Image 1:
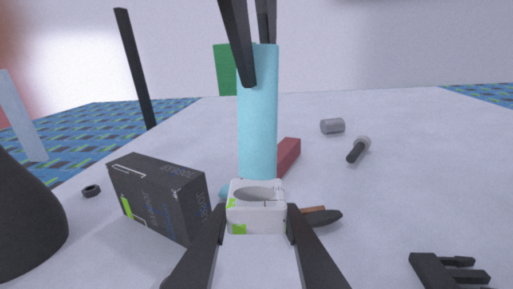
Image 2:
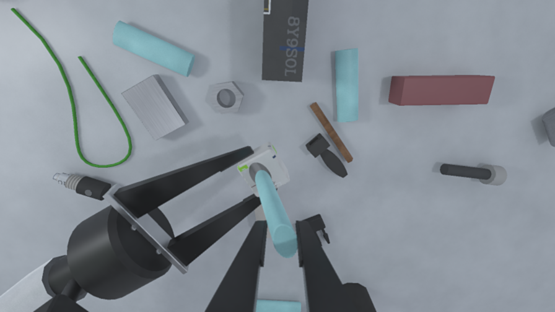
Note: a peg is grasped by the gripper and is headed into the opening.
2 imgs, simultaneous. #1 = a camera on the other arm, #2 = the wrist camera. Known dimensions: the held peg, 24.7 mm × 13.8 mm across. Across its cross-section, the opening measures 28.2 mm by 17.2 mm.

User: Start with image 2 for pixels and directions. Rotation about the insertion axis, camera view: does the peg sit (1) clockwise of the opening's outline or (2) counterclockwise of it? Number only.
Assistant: 1
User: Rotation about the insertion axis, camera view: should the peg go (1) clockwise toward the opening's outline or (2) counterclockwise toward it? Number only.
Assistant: 2
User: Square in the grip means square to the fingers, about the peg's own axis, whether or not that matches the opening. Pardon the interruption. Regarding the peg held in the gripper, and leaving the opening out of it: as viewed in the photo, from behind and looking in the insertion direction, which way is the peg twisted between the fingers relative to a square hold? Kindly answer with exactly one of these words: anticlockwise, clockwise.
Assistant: anticlockwise
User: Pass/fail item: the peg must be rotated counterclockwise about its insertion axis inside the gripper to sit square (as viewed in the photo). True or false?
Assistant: False
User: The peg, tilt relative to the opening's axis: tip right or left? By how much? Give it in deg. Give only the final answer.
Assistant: left, 7.7°
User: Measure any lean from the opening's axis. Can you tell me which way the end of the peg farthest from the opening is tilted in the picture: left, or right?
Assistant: Right
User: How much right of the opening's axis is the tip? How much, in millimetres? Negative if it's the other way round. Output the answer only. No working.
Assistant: 2.7
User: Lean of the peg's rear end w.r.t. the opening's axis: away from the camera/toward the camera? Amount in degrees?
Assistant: toward, 4.3°
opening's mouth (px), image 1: (254, 193)
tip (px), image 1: (257, 176)
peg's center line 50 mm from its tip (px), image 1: (257, 96)
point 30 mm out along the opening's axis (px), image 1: (254, 151)
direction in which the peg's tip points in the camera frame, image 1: [0.00, 0.97, 0.25]
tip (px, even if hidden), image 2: (263, 182)
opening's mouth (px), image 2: (260, 175)
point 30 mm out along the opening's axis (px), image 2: (261, 193)
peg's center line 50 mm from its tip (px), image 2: (275, 214)
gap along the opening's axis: 11.8 mm
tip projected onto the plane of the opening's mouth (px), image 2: (263, 175)
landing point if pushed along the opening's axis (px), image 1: (257, 191)
